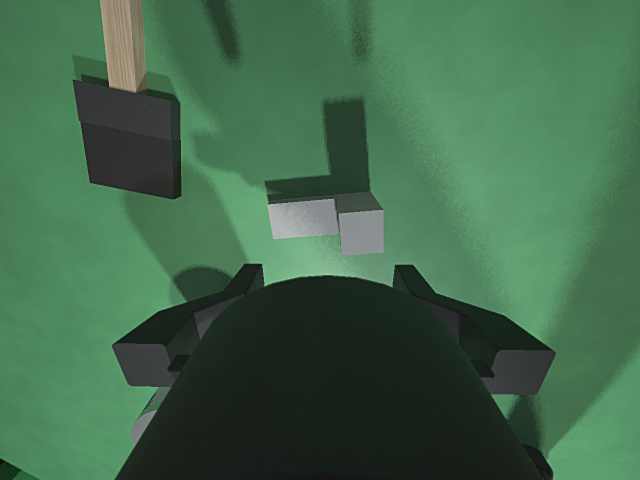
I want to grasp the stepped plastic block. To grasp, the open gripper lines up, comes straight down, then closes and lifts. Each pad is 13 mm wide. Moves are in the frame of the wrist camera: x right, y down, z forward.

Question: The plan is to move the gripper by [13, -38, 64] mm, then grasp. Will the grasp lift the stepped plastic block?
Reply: Yes.

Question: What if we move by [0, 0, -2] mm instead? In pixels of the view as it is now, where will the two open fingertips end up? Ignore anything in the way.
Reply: [262, 274] and [394, 275]

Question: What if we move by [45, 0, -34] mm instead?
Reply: [359, 285] and [535, 287]

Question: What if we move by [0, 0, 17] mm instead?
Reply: [269, 270] and [385, 271]

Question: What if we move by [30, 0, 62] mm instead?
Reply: [320, 263] and [410, 264]
